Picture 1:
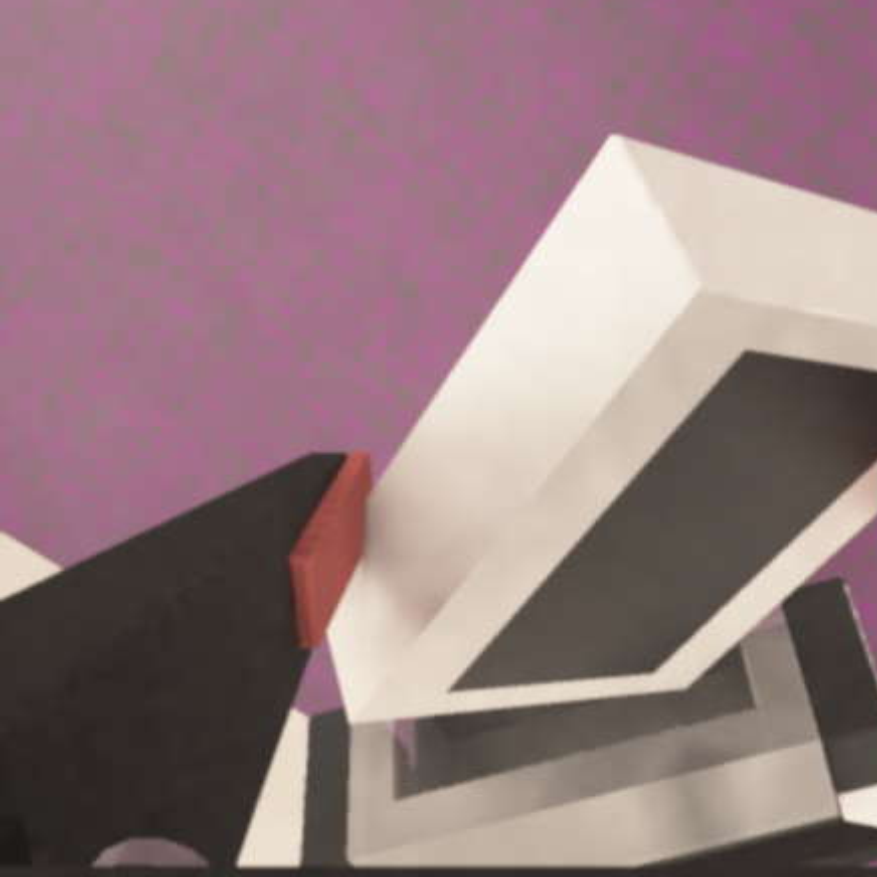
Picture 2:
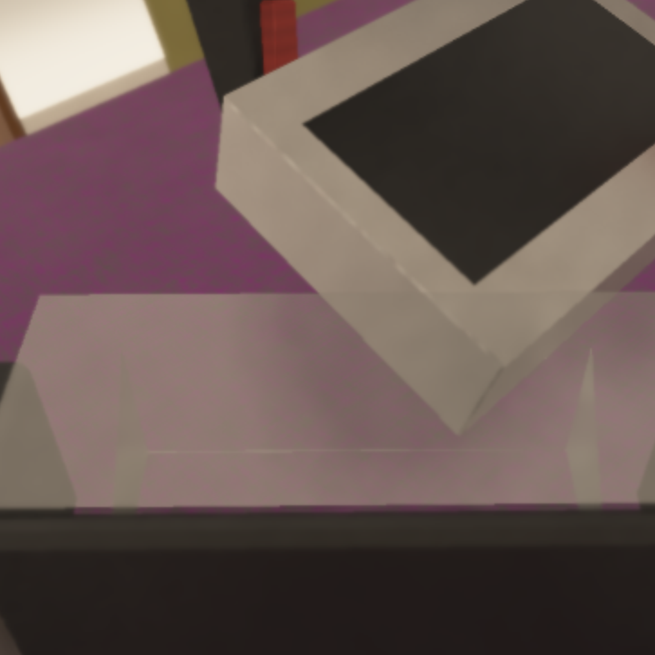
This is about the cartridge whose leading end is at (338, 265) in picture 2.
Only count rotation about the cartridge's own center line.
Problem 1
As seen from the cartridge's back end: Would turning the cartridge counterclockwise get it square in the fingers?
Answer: No
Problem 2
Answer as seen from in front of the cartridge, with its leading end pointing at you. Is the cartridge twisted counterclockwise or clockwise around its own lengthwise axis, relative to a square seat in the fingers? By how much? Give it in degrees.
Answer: Clockwise, 25°
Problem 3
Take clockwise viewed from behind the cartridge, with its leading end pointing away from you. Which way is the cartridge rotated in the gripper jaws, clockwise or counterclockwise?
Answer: Counterclockwise
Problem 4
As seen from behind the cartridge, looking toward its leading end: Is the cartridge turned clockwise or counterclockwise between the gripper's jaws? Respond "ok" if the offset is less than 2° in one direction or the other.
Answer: Counterclockwise
